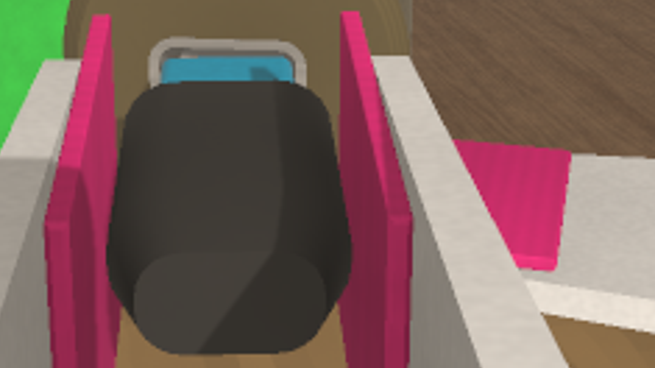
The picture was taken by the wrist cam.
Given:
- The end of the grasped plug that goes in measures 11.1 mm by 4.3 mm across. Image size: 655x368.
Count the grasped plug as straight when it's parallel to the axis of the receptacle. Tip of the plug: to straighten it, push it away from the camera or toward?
Toward
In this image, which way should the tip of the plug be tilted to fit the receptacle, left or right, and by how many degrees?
Right, 7 degrees
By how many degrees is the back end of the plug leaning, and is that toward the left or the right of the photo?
7°, toward the right.
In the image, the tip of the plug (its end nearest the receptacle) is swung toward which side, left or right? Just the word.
left
